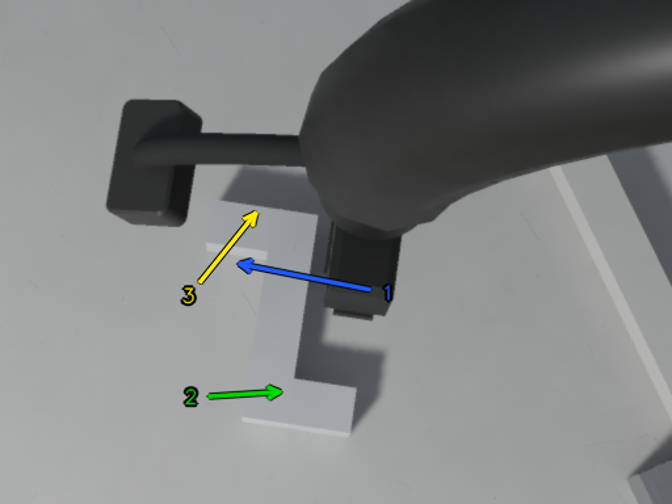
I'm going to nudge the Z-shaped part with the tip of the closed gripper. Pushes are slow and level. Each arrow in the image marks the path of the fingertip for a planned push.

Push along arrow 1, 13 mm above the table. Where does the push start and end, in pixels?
From (369, 289) to (240, 264)

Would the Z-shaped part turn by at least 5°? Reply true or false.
true
